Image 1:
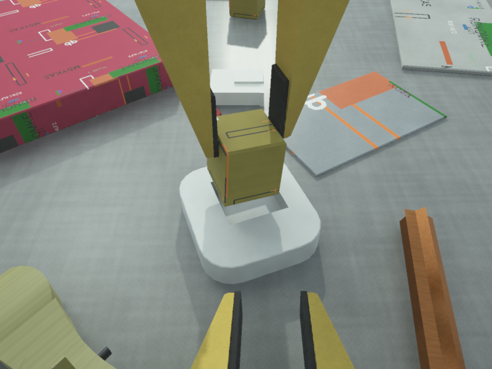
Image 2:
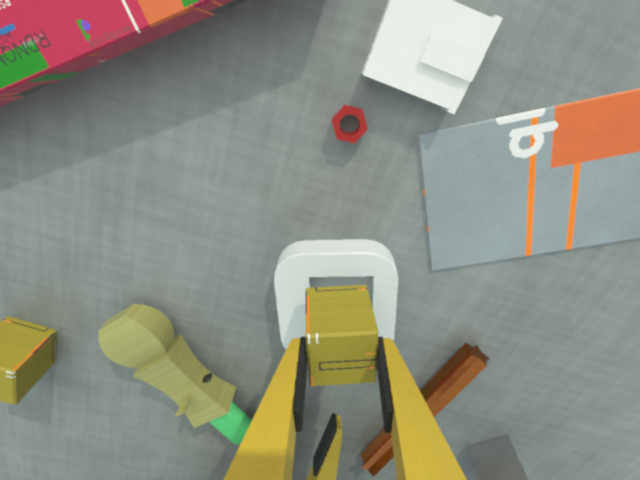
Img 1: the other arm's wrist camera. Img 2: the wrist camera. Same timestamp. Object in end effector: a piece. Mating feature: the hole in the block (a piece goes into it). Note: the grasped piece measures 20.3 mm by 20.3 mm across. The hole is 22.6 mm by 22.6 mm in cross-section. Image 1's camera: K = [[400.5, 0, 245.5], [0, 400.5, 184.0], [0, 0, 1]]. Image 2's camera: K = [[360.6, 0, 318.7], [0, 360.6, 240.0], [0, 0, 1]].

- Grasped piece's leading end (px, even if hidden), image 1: [241, 182]
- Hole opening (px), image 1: [248, 194]
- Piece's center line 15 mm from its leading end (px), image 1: [244, 150]
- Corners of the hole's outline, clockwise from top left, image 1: [210, 182], [264, 167], [288, 207], [229, 225]
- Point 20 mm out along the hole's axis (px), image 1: [247, 154]
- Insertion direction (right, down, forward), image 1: [0.01, 0.70, 0.71]
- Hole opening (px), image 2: [341, 302]
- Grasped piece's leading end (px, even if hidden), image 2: [336, 309]
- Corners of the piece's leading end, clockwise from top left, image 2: [307, 288], [363, 285], [363, 328], [310, 331]
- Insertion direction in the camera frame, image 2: [0.04, -0.46, 0.89]
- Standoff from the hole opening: 5.6 mm
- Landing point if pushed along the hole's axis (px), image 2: [336, 299]
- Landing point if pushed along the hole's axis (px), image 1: [242, 193]
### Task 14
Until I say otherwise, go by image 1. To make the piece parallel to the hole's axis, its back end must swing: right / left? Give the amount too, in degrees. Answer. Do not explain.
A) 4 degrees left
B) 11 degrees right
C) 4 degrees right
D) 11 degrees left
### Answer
A
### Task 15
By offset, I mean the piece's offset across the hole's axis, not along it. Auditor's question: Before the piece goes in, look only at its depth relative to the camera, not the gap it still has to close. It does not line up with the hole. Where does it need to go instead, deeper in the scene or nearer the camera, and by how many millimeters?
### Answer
Nearer the camera, 0.8 mm
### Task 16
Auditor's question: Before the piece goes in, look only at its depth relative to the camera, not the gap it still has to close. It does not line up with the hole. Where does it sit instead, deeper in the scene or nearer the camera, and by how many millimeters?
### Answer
Deeper in the scene, 0.8 mm
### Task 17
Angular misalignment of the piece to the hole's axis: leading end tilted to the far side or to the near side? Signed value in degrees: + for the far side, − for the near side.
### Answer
-1
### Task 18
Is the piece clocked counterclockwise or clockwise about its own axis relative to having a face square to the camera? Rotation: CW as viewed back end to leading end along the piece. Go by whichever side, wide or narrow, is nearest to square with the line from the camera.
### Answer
Counterclockwise
